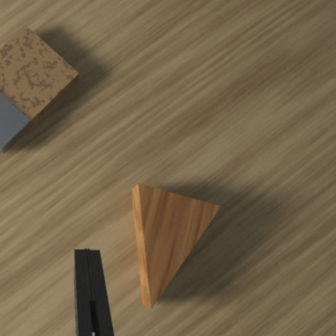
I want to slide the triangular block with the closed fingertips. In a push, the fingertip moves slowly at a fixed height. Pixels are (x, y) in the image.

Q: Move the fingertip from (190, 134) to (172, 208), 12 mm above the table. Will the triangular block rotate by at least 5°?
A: No.
